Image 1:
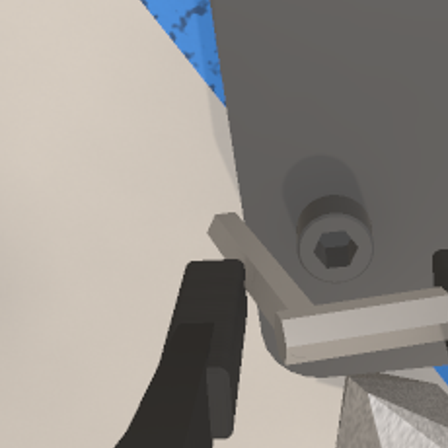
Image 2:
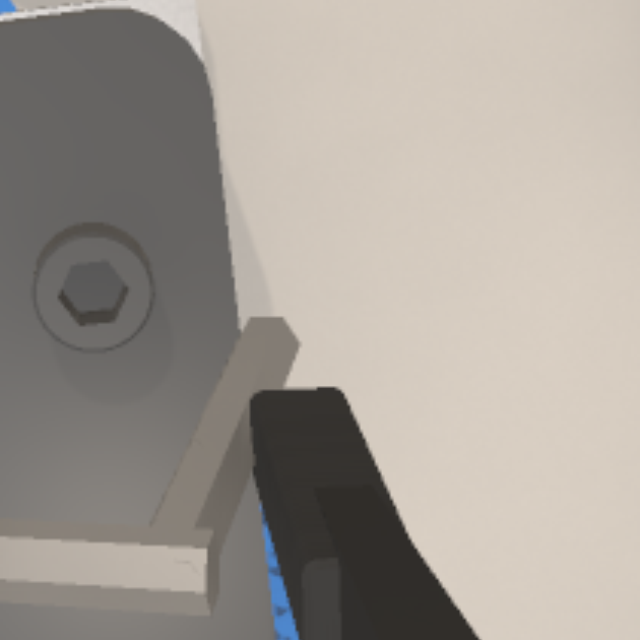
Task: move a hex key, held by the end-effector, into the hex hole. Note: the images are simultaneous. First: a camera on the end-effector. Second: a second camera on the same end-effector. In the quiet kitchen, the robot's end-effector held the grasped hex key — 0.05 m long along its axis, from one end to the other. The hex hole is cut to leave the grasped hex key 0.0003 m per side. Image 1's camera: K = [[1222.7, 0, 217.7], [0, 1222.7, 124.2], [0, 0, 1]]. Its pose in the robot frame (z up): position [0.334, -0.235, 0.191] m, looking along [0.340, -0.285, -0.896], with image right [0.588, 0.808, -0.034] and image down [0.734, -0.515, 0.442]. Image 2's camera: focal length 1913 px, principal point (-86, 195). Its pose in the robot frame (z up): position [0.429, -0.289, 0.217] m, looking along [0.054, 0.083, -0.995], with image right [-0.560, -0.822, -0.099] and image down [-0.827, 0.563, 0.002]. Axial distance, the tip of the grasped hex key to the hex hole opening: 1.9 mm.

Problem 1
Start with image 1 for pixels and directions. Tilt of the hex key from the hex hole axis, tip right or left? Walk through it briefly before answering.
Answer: Tip at (226, 229)
50 mm back along its center line: (313, 343)
If it were straight, that would be at (205, 418)
The difference has a component of 107.6 px right
At about 9.13 px/mm, that's 107.6 / 9.13 = 11.8 mm
Its tail end leans asin(11.8 / 50) = 14° that way, so its tip points left
Answer: Left

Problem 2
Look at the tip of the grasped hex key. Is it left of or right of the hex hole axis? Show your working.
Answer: Tip at (226, 229), hex hole at (335, 249)
Gap along the axis ≈ 1.9 mm
Pushed straight in, it lands at (226, 224)
Its miss has a component of 109.1 px left
Scale that way ≈ 6.66 px/mm
Offset = 109.1 / 6.66 = 16.4 mm
Answer: Left

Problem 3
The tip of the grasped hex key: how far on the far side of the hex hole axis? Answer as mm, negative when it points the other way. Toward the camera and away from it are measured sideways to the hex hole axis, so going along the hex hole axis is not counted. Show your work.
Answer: Tip at (226, 229), hex hole at (335, 249)
Gap along the axis ≈ 1.9 mm
Pushed straight in, it lands at (226, 224)
Its miss has a component of 24.0 px towards the camera
Scale that way ≈ 6.06 px/mm
Offset = 24.0 / 6.06 = 4.0 mm
Answer: -4.0

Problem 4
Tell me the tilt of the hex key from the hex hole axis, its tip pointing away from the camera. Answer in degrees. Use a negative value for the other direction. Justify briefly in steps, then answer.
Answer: Tip at (226, 229)
50 mm back along its center line: (313, 343)
If it were straight, that would be at (205, 418)
The difference has a component of 67.2 px towards the camera
At about 7.95 px/mm, that's 67.2 / 7.95 = 8.5 mm
Its tail end leans asin(8.5 / 50) = 10° that way, so its tip points away from the camera
Answer: 10

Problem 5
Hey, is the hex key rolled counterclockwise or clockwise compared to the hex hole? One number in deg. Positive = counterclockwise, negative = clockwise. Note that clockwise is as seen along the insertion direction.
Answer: -4
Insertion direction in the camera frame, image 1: [0.05, -0.34, 0.94]
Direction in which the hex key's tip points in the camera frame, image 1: [-0.18, -0.16, 0.97]
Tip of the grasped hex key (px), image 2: (268, 341)
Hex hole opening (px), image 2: (93, 293)
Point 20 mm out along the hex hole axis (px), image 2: (95, 333)
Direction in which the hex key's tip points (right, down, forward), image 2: [0.32, -0.28, 0.91]
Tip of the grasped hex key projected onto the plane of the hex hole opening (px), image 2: (266, 338)
